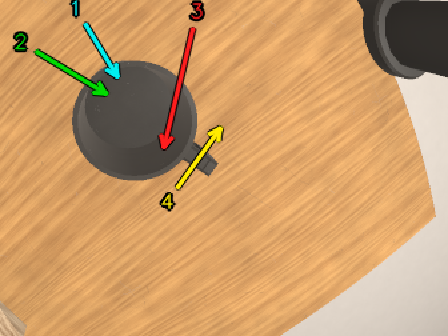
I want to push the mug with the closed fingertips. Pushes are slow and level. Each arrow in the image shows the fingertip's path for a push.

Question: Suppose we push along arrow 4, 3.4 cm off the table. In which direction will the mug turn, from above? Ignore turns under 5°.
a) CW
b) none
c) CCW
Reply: c
